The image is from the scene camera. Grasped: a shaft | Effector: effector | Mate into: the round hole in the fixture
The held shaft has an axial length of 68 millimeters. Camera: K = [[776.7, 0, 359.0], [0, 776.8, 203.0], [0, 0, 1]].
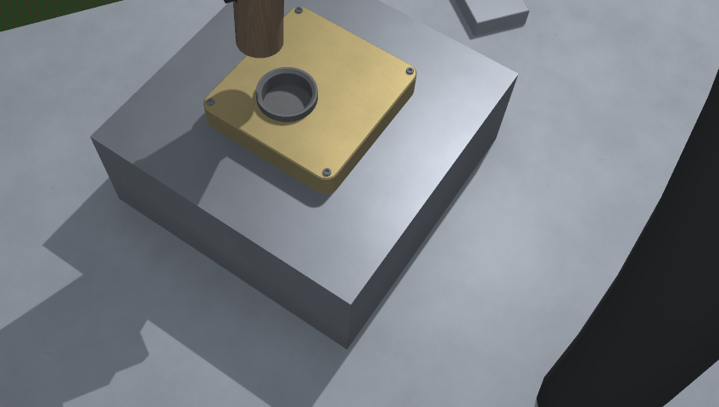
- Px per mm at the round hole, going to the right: 1.6
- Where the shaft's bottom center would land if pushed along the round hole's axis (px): (263, 78)
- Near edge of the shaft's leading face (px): (261, 58)
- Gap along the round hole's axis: 35.5 mm
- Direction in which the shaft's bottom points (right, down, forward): [-0.08, 0.55, 0.83]
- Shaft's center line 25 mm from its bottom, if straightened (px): (256, 10)
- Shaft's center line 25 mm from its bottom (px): (258, 8)

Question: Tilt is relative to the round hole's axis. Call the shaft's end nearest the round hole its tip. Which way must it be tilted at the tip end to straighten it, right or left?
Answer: right

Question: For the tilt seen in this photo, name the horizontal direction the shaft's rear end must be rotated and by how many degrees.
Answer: Left, 3.0°
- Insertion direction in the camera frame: [-0.04, 0.48, 0.87]

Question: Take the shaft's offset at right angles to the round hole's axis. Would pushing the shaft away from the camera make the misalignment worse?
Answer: Yes
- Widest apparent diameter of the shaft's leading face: 48 px
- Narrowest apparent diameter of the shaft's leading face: 34 px
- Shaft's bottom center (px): (259, 40)
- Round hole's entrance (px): (286, 91)
